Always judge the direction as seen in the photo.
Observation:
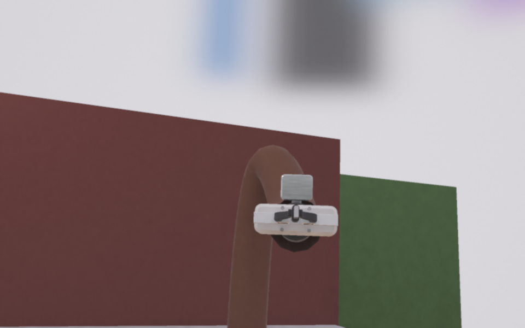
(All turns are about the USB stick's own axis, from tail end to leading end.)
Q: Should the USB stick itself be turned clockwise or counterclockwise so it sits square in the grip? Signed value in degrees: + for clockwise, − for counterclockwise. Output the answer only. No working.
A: 0
